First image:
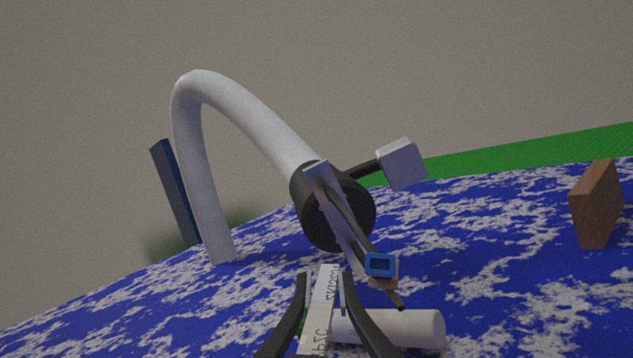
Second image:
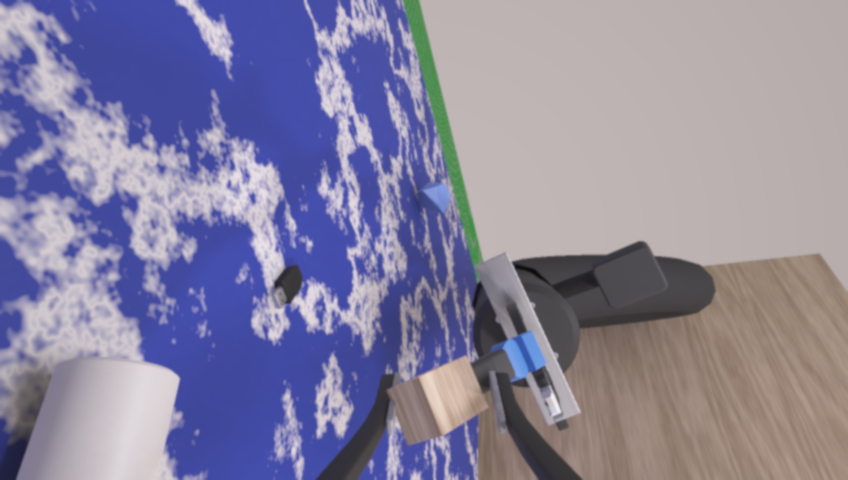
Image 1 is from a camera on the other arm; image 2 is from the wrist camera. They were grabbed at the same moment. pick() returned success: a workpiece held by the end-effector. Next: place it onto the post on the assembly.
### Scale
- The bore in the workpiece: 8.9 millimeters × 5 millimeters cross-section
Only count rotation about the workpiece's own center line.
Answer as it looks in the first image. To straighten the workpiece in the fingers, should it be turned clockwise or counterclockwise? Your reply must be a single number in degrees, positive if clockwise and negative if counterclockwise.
-28.5
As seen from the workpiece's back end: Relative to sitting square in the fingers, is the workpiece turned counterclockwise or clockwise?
counterclockwise
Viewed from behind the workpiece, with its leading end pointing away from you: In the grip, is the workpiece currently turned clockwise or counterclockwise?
counterclockwise
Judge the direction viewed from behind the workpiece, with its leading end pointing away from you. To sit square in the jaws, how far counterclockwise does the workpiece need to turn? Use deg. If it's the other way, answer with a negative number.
-28.5
